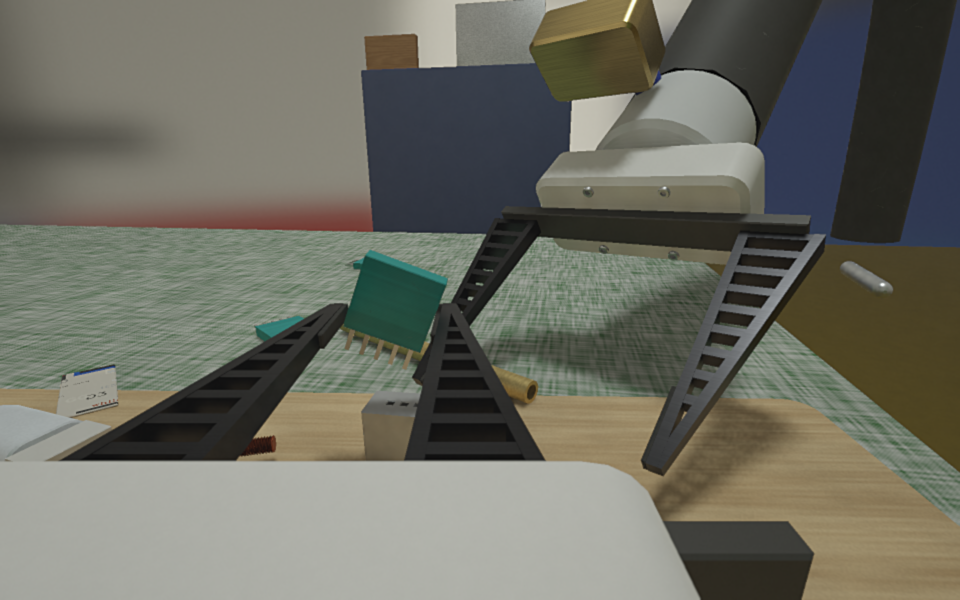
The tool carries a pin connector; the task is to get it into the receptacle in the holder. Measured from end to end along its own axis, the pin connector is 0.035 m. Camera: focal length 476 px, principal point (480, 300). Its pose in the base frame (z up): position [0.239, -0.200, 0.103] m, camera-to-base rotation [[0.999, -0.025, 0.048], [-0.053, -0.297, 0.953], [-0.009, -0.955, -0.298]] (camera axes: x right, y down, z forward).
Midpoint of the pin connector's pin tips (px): (375, 358)
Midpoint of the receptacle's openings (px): (418, 404)
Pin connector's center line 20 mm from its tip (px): (393, 308)
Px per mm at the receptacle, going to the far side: 1.5
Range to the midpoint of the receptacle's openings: 16.8 cm
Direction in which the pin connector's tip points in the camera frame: [-0.36, 0.86, 0.36]

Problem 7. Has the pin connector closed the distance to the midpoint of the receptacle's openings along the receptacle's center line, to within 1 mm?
No
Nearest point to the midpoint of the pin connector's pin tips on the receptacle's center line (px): (416, 362)
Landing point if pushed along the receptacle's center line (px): (379, 399)

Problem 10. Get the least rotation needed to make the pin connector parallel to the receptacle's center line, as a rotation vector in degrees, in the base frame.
[-6, -22, 0]

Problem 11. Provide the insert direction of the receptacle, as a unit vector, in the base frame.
[0.00, 0.00, -1.00]

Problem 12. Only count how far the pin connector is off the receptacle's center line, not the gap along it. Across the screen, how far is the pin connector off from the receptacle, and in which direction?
13 mm to the left

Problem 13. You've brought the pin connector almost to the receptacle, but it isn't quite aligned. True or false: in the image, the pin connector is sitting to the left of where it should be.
True

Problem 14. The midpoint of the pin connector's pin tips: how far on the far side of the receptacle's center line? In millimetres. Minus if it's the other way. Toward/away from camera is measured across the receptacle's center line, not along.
6

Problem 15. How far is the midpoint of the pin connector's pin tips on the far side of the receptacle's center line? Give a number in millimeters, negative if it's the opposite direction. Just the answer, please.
6

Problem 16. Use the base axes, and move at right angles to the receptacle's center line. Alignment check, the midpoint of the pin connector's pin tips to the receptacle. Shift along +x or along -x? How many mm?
+x, 14 mm

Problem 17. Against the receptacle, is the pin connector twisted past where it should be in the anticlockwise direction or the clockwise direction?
anticlockwise

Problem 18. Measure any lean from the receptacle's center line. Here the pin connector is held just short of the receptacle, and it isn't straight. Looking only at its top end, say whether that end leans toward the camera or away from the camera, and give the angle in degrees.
Toward the camera, 10°

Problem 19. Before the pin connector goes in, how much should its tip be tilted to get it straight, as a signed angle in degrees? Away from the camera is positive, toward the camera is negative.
-10°
